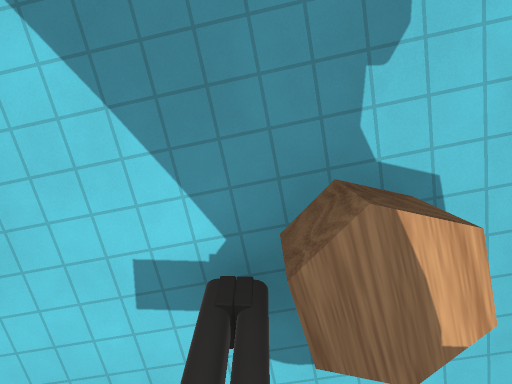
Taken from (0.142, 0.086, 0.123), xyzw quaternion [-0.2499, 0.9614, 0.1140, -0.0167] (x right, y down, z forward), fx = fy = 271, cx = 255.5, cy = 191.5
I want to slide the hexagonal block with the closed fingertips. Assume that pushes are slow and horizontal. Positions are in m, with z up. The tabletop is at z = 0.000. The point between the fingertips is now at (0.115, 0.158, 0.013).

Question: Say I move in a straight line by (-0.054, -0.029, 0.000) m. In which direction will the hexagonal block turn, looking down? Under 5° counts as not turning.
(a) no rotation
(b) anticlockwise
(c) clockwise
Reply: b

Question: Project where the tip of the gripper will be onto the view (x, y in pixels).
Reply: (371, 302)

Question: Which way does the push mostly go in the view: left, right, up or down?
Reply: right

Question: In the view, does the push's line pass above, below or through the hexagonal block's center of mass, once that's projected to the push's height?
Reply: Below it

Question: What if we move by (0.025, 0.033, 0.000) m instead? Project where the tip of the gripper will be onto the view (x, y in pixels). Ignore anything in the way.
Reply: (159, 327)

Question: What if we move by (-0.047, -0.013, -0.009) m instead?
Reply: (335, 308)

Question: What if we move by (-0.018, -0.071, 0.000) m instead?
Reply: (356, 184)
